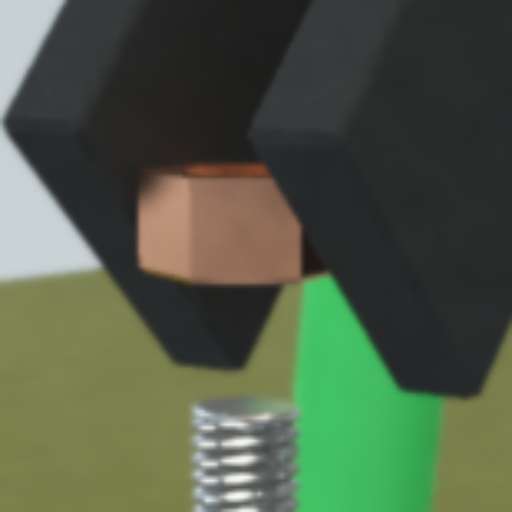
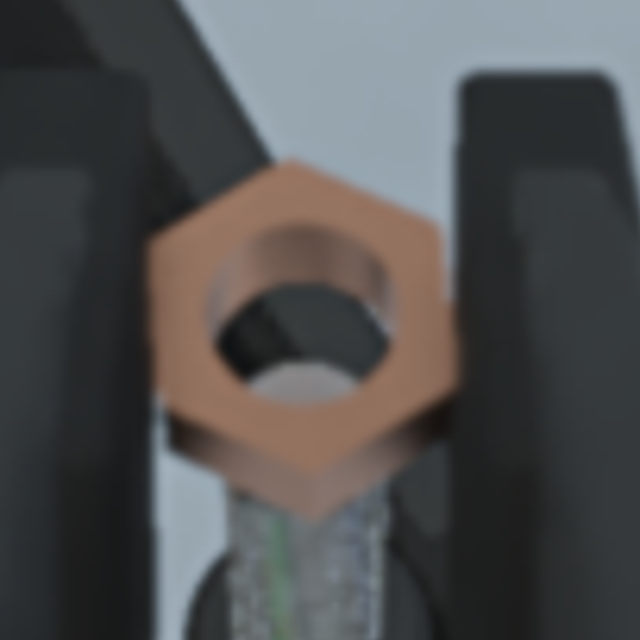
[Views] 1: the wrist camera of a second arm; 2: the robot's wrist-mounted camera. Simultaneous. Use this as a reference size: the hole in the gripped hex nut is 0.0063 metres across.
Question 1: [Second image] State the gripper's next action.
It's lined up and straight, so push it straight on.
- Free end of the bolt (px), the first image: [246, 406]
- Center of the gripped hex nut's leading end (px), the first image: [245, 272]
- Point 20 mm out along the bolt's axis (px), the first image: [245, 5]
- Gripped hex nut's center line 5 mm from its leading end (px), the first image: [245, 172]
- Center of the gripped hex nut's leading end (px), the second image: [302, 368]
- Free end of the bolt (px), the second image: [303, 438]
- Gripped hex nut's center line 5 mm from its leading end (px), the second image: [302, 313]
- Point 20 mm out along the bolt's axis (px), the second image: [301, 218]
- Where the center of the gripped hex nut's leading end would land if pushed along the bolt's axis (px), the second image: [303, 438]
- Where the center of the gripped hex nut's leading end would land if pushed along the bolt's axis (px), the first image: [246, 406]
